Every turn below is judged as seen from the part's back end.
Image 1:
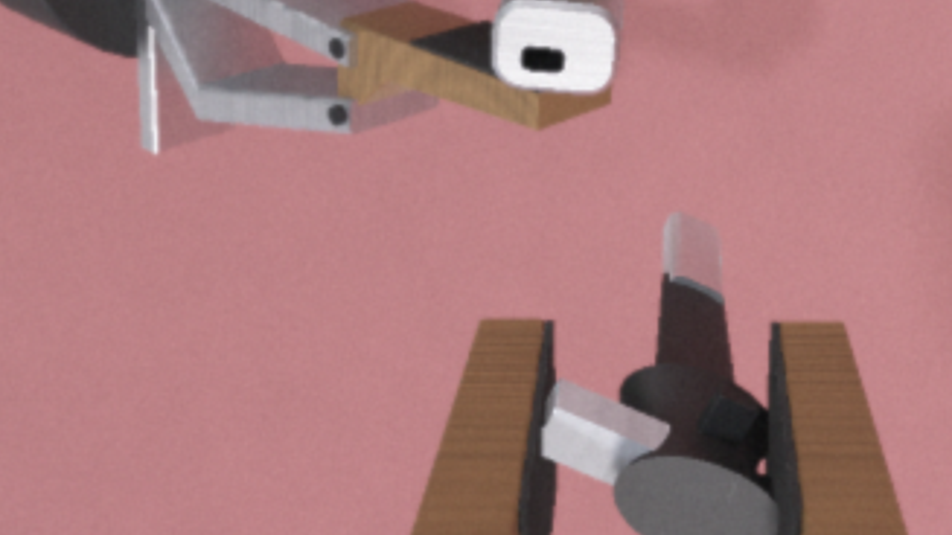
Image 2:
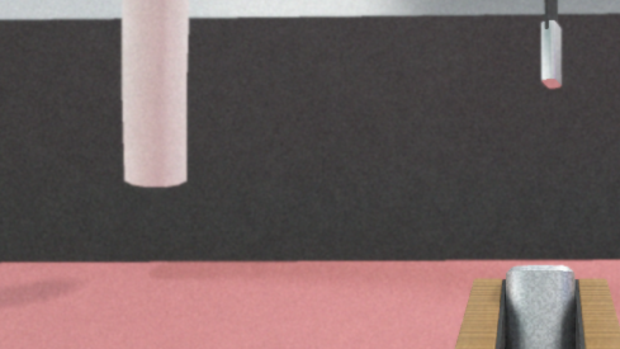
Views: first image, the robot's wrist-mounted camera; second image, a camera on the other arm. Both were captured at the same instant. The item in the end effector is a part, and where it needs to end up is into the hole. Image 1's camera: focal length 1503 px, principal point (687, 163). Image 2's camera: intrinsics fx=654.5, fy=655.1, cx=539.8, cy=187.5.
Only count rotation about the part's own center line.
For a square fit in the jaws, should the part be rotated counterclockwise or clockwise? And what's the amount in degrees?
counterclockwise, 27°

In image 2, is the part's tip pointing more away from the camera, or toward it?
toward
